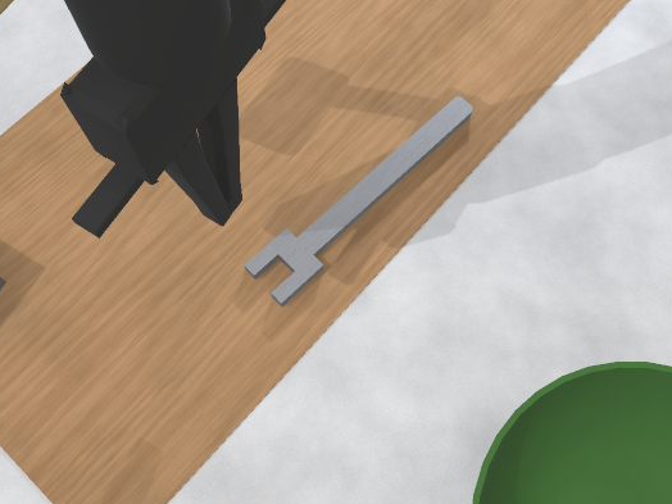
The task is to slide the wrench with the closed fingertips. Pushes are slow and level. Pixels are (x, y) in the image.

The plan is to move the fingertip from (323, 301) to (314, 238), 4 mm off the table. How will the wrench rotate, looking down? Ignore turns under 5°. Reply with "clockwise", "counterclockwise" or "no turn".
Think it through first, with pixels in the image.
In the image, it goes mostly up.
The center of mass is at (359, 199).
The push's line passes left of the center of mass.
Pushing up, left of the center of mass, turns it clockwise.
Answer: clockwise
